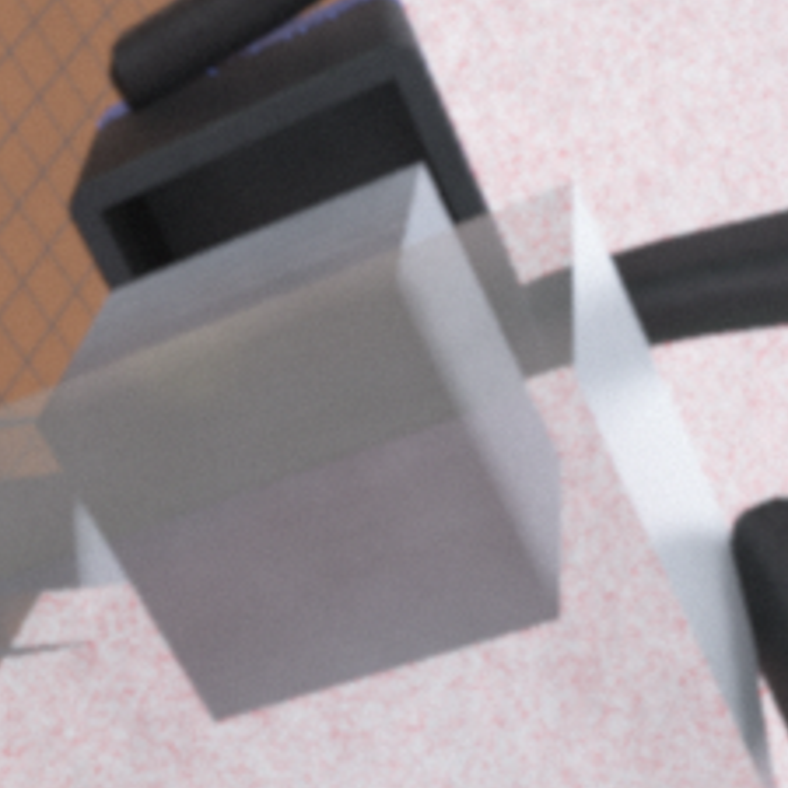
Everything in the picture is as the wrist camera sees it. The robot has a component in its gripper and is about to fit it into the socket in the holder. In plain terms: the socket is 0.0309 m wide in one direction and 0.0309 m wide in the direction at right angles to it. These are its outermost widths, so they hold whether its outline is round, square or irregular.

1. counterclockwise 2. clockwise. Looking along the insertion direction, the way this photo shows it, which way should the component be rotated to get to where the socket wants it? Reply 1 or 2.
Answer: 2
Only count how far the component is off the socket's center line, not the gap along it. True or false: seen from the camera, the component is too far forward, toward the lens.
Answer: False
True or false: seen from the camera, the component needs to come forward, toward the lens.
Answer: True
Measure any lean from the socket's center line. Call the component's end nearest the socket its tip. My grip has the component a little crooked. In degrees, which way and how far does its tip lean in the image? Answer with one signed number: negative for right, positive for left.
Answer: -9.0°
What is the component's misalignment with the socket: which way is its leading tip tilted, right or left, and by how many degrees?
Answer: Right, 9.0 degrees
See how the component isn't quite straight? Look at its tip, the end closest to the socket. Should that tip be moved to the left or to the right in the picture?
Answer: Left
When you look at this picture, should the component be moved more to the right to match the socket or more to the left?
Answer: left
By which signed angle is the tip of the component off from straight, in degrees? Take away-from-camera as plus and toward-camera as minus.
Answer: -3.7°
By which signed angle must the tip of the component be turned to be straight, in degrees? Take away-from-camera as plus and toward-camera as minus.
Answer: +3.7°
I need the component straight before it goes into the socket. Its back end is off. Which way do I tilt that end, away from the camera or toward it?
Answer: Toward the camera.
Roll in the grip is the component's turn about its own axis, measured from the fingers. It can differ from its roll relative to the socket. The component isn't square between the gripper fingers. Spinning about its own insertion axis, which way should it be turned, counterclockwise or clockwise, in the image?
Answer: clockwise
